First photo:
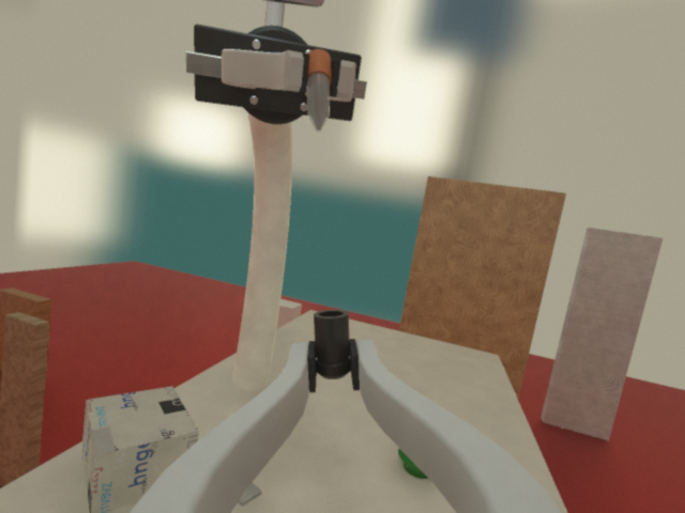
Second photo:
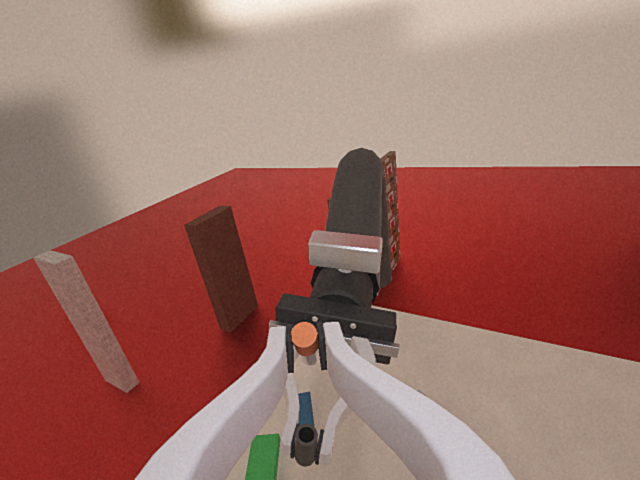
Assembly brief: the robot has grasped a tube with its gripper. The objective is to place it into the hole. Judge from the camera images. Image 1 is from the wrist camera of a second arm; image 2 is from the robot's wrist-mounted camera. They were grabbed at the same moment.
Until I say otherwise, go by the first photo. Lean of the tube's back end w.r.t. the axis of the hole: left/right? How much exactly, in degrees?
2° right
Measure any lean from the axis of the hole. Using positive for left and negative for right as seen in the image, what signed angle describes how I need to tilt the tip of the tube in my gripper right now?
-2°
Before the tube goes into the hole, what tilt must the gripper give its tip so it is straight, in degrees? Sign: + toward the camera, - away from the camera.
-25°
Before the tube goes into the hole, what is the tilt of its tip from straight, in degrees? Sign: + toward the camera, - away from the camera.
+25°
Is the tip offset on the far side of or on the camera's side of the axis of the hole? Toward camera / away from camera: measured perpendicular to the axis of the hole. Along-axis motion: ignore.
far side
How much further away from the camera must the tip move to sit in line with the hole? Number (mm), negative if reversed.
-5
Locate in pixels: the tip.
[318, 130]
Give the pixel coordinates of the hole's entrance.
[330, 313]
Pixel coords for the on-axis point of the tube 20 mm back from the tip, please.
[318, 89]
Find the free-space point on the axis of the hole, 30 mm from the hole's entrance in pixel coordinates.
[327, 235]
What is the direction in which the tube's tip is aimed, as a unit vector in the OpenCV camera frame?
[0.01, 0.94, -0.34]
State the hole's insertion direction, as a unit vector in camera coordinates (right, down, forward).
[0.04, 0.99, 0.09]
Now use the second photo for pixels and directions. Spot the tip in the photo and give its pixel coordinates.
[311, 360]
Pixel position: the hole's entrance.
[306, 434]
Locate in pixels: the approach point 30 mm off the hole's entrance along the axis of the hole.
[308, 402]
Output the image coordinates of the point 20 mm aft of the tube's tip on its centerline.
[307, 347]
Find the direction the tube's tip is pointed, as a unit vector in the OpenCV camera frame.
[0.09, 0.57, 0.81]
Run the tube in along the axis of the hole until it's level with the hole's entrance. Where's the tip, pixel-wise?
[307, 444]
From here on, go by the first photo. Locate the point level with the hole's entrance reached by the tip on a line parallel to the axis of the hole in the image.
[326, 310]
